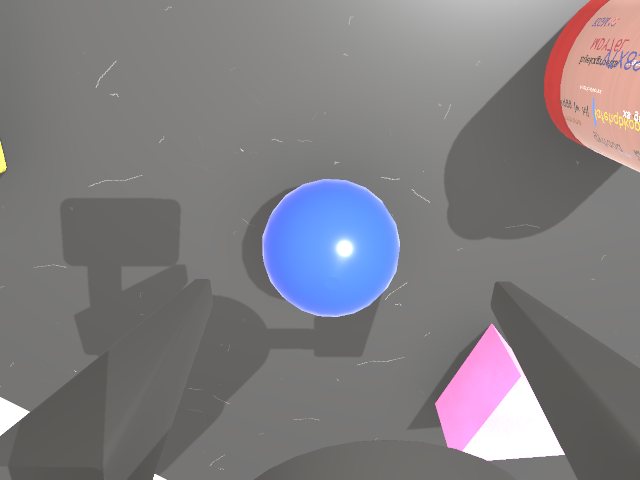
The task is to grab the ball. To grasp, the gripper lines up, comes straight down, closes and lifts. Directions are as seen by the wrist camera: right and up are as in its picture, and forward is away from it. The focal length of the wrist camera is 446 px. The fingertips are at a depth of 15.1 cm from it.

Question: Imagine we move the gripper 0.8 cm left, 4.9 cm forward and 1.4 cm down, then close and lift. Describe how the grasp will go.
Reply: It slips out as the fingers close.
